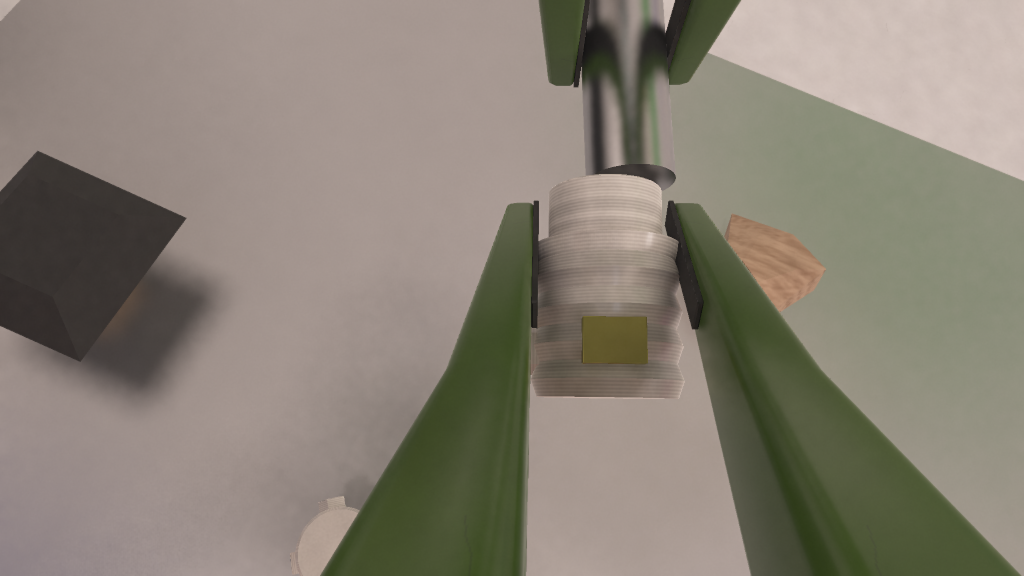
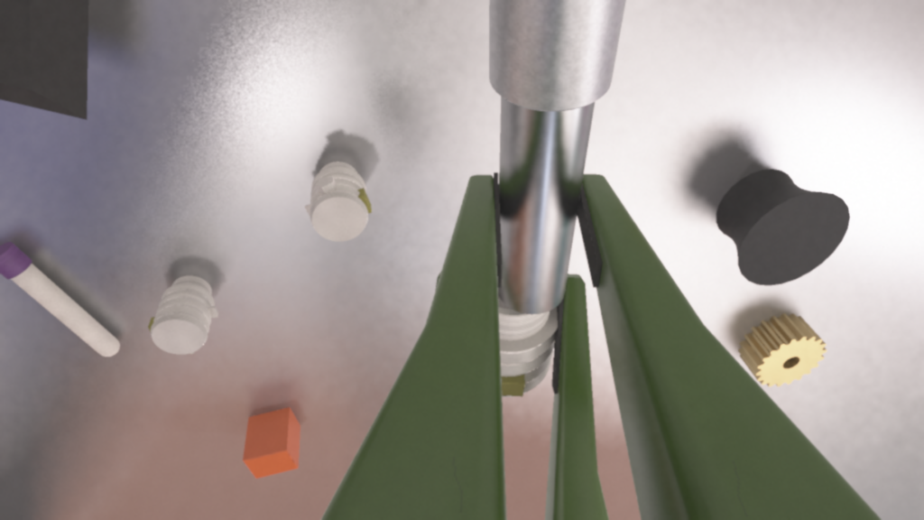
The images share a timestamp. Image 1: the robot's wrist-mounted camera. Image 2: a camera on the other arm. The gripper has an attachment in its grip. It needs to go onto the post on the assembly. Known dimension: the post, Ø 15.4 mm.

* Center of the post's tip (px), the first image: [630, 182]
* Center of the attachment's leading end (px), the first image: [604, 192]
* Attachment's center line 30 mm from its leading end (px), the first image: [606, 361]
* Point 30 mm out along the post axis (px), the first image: [639, 354]
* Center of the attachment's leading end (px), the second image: [511, 280]
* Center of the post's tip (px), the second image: [530, 287]
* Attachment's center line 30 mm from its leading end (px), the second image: [504, 347]
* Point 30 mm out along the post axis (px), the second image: [524, 360]
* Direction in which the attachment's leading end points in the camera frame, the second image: [-0.01, -0.63, -0.78]
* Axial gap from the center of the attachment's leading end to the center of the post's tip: 1 mm
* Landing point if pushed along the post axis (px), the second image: [511, 278]
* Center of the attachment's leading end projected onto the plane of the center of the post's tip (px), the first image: [604, 188]
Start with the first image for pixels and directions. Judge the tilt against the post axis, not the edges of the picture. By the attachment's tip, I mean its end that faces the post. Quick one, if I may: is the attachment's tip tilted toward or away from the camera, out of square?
Toward
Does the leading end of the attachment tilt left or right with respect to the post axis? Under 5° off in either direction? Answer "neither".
neither
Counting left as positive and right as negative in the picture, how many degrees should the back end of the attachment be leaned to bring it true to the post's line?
-2°
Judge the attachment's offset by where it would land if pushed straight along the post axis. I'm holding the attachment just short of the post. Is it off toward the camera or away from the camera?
It's off away from the camera.
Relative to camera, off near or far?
Far
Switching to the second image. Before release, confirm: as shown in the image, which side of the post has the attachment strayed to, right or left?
Left
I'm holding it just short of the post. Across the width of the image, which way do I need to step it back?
To the right.
